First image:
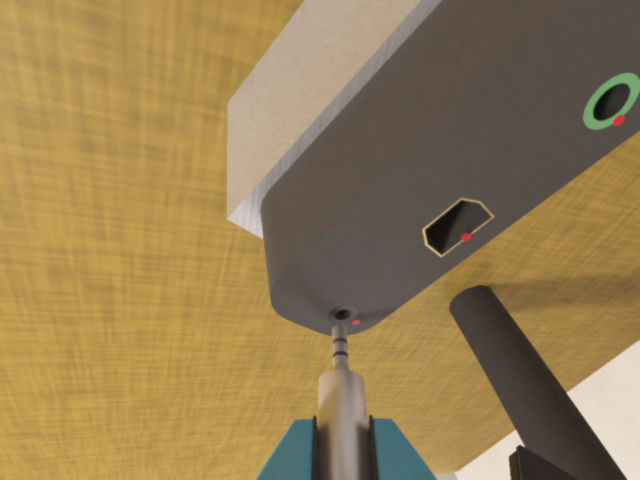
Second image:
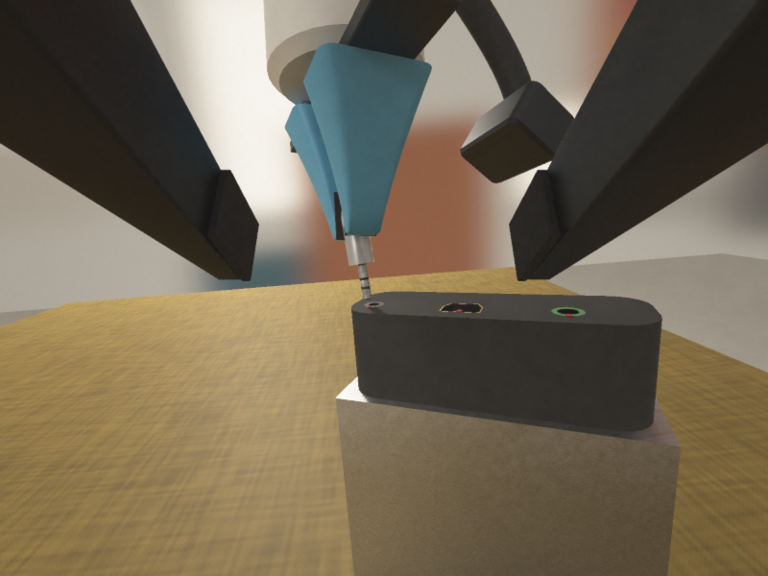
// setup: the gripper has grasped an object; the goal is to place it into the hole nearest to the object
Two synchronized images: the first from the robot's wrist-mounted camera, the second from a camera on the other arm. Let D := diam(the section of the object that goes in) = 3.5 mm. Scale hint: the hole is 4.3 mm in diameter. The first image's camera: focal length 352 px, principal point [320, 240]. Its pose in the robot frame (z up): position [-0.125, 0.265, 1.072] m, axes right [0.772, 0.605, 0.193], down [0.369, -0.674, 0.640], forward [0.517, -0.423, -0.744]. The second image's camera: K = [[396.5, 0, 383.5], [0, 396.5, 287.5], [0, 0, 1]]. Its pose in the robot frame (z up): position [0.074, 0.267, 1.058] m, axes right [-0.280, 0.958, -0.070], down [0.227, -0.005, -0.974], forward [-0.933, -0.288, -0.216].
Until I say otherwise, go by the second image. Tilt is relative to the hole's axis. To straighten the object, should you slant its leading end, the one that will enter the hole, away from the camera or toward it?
away

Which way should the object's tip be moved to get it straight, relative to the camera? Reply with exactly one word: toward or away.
away

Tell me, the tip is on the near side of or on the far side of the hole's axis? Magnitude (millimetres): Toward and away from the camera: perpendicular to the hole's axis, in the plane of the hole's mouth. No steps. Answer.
0.5 mm to the far side

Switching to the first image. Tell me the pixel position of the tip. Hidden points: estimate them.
[339, 327]

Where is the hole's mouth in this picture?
[342, 314]

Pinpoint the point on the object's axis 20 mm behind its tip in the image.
[342, 408]

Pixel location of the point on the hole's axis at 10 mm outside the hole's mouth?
[353, 349]

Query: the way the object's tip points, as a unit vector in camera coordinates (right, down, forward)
[0.01, -0.67, 0.75]

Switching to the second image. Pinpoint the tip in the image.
[367, 299]

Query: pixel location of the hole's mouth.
[374, 304]

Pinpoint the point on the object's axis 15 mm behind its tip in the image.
[361, 261]

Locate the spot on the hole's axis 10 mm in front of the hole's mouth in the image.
[372, 279]

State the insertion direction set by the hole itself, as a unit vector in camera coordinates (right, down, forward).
[0.07, 0.97, 0.22]

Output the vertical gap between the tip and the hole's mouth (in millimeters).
2.0

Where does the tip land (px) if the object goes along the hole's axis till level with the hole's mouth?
[368, 304]

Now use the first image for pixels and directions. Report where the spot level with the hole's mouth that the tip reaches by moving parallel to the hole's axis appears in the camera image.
[337, 320]
